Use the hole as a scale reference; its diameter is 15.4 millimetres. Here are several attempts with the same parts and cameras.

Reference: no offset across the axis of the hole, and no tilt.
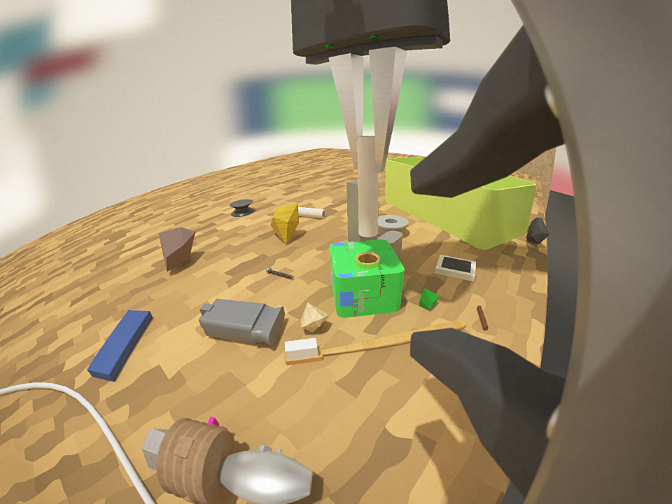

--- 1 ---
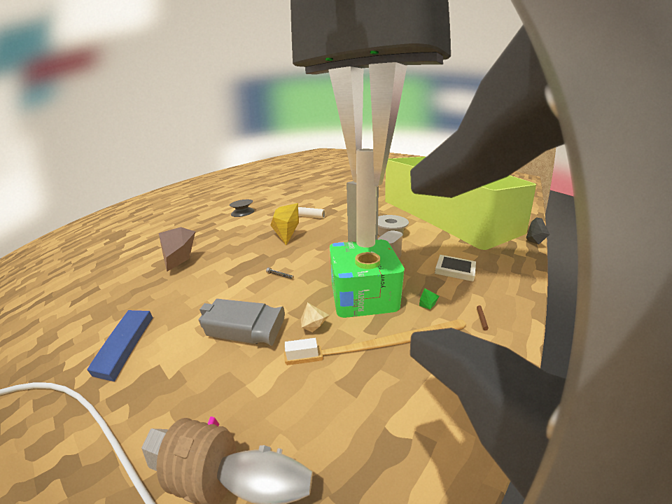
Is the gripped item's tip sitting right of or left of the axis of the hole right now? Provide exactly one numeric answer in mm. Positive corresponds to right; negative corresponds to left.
-1.6
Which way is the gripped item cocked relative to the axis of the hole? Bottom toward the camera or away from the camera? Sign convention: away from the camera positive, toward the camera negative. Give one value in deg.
2
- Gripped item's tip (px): (365, 243)
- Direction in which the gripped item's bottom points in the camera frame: [0.03, 0.87, 0.49]
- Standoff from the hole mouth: 11.5 mm

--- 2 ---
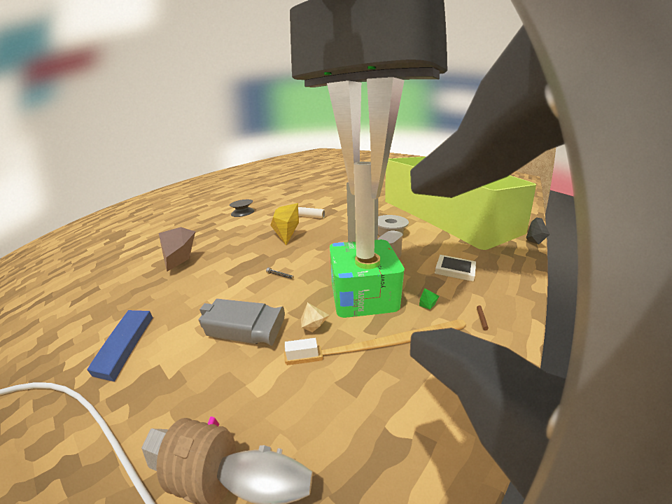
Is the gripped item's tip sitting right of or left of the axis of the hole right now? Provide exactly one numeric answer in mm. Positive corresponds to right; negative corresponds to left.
-2.0
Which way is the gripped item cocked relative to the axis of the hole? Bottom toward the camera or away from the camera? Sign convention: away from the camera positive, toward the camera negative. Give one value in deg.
0
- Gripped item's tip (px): (365, 254)
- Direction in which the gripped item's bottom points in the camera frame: [0.05, 0.89, 0.45]
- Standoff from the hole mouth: 1.9 mm
